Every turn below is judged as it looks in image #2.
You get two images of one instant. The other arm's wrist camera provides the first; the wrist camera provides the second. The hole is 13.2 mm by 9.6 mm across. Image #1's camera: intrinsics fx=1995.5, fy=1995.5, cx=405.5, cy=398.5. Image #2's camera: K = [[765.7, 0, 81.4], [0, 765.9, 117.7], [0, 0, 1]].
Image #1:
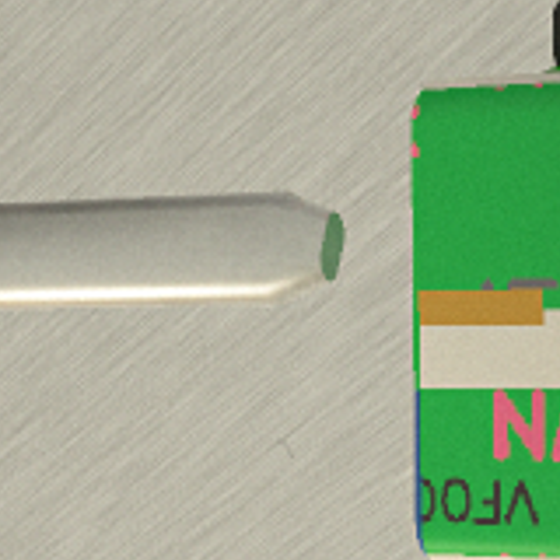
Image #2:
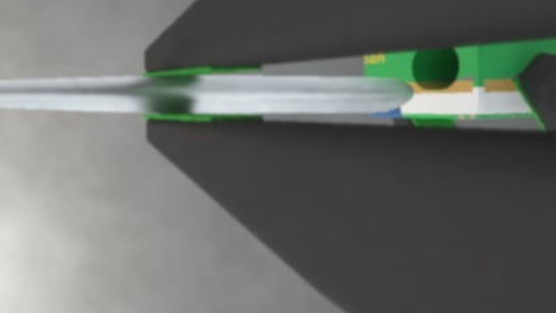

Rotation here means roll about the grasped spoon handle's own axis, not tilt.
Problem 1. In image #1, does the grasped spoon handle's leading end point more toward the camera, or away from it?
Toward
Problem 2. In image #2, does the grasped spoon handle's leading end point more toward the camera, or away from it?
Away
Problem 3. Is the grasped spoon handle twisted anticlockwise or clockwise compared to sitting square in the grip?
Anticlockwise
